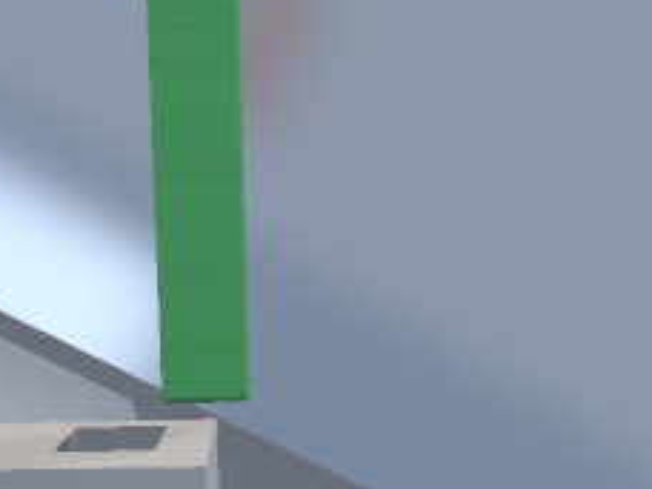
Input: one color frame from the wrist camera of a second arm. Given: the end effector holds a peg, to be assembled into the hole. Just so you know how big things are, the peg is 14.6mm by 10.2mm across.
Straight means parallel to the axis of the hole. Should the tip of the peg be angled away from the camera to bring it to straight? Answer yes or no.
yes
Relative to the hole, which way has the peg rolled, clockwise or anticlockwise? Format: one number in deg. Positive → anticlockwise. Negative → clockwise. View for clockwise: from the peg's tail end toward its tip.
-1
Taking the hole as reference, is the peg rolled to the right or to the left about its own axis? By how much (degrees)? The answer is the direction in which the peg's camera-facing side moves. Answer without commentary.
left, 1°
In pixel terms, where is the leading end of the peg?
[208, 402]
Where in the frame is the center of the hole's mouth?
[113, 438]
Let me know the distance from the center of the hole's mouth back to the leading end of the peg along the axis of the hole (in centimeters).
0.38 cm
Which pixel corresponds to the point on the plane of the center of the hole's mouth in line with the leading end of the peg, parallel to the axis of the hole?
[209, 431]
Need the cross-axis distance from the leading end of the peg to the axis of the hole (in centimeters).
1.24 cm
